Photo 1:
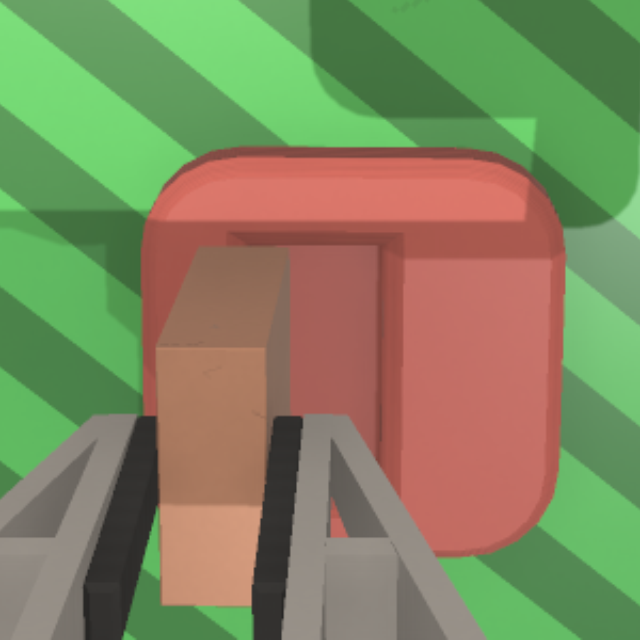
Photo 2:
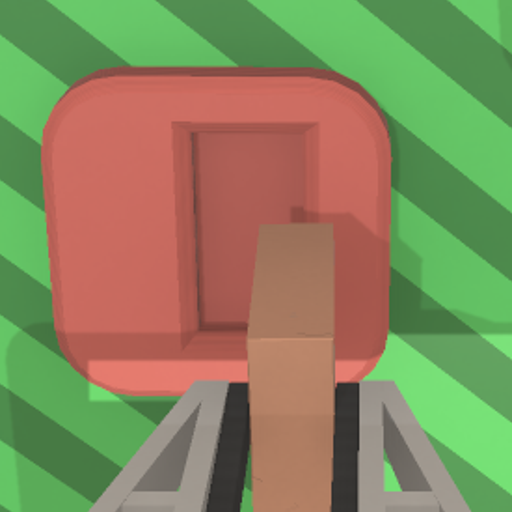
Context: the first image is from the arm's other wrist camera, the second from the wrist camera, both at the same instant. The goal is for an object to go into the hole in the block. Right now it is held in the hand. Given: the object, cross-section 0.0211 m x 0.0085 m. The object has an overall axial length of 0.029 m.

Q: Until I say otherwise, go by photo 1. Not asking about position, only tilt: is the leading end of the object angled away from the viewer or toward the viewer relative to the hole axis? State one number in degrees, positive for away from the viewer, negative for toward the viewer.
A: 2
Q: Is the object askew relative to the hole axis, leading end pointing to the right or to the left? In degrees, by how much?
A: right, 1°
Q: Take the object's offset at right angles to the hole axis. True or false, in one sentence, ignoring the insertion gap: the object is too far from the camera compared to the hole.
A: False, it is not too far from the camera.
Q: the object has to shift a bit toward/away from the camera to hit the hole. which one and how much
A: away, 4.3 mm
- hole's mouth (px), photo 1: [315, 377]
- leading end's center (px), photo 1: [245, 355]
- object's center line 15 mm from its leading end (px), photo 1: [229, 414]
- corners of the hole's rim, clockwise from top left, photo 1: [247, 251], [383, 252], [381, 499], [248, 499]
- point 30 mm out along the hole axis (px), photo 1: [304, 516]
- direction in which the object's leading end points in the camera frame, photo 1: [0.02, -0.17, 0.99]
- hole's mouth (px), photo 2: [248, 241]
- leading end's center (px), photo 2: [298, 306]
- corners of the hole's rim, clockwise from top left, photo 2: [189, 138], [302, 139], [303, 338], [196, 338]
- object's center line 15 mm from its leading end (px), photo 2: [295, 367]
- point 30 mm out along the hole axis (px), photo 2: [226, 351]
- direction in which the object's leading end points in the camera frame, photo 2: [-0.02, -0.40, 0.92]
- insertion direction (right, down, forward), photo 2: [0.00, -0.37, 0.93]
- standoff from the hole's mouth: 7.4 mm
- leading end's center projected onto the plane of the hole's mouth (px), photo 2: [300, 280]
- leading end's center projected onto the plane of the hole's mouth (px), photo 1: [250, 327]
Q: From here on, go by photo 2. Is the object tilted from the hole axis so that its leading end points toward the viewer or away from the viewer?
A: toward
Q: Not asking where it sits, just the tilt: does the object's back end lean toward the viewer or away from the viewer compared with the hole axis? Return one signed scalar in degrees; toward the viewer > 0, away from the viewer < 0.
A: -2
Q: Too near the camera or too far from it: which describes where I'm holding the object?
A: Too far from it.
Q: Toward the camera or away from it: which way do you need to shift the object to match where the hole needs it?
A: Toward
